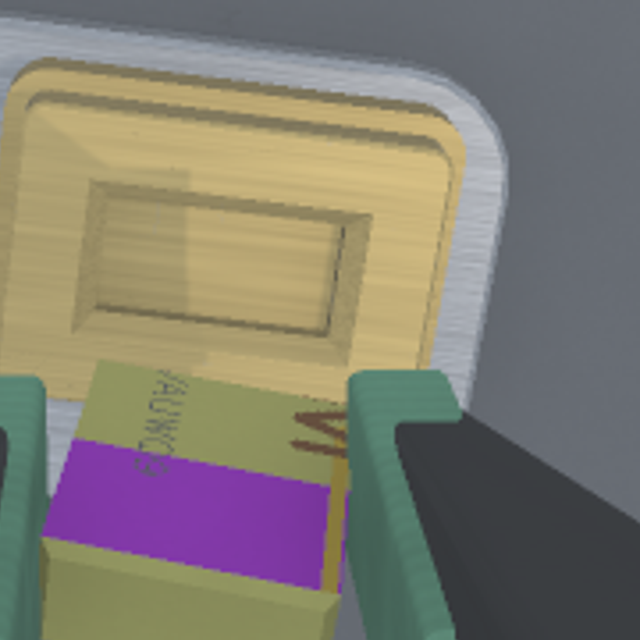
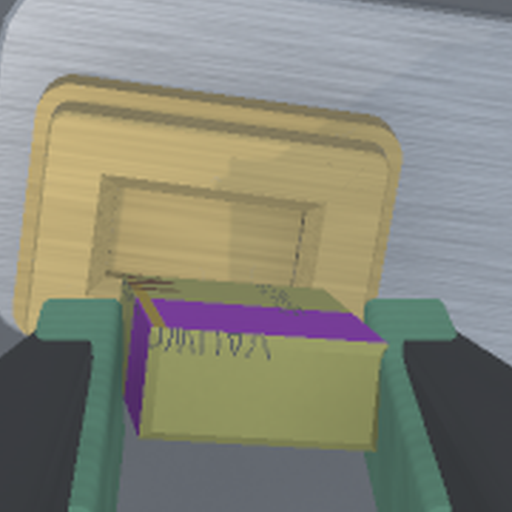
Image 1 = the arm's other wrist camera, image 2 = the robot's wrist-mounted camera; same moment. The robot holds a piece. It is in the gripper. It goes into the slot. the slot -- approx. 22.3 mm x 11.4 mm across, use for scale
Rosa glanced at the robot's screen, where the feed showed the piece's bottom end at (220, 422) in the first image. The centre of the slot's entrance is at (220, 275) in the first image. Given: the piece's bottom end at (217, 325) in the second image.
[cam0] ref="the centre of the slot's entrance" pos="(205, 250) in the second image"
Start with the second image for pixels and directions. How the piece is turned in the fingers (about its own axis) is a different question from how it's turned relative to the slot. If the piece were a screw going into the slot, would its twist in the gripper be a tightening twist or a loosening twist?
It would be a tightening twist of 6.5 degrees.
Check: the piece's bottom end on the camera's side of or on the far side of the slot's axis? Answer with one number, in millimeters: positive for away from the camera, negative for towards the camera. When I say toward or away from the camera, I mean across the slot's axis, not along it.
-2.5
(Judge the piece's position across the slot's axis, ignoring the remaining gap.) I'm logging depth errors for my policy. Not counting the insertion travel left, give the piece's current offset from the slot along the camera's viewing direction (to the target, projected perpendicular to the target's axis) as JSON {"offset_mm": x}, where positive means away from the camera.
{"offset_mm": -2.5}
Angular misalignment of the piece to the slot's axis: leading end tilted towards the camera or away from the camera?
away
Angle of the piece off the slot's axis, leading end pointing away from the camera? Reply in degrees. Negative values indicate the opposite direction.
10.9
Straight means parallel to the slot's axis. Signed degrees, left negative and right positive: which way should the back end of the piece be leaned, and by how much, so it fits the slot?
-10.0°
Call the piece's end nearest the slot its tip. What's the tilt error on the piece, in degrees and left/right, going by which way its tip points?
10.0° left
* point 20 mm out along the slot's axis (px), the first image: (232, 365)
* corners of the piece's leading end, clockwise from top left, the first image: (110, 363), (344, 406), (330, 481), (102, 438)
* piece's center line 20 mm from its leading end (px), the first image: (184, 606)
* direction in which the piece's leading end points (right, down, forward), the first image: [0.17, -0.40, 0.90]
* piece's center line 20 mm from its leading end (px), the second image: (262, 386)
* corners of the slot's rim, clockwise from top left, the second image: (116, 192), (307, 217), (291, 308), (104, 283)
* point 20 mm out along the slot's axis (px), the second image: (205, 326)
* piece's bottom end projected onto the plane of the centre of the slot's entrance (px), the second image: (214, 230)
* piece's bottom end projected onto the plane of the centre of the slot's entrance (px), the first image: (208, 301)
